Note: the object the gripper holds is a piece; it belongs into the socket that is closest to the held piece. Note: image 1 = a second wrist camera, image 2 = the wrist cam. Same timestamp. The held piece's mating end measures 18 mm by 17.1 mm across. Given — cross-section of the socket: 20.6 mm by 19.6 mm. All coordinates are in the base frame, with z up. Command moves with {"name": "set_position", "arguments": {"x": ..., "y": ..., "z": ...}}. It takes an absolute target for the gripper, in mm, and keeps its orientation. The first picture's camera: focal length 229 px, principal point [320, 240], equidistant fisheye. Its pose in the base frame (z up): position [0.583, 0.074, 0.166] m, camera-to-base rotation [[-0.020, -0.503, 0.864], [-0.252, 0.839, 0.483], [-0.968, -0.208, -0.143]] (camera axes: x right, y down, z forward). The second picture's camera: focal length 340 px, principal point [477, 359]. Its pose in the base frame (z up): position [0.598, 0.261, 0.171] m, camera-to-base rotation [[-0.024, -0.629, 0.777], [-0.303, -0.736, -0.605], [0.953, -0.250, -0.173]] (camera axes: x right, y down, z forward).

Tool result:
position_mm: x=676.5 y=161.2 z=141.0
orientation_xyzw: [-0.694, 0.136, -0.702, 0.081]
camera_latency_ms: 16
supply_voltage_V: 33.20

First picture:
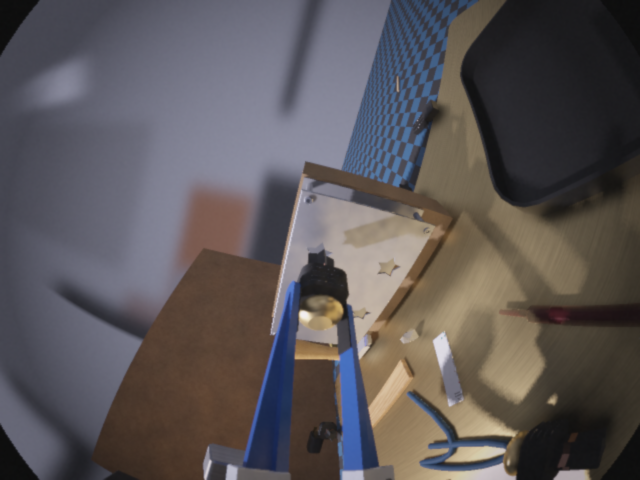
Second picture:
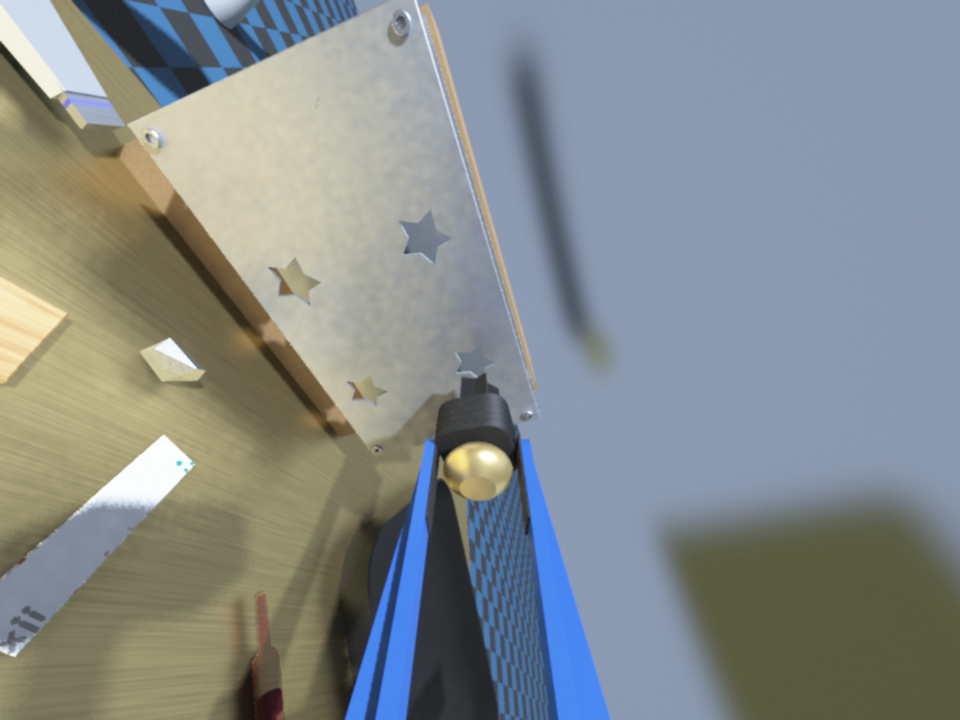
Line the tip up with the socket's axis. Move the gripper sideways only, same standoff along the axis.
{"name": "set_position", "arguments": {"x": 676.9, "y": 166.2, "z": 140.6}}
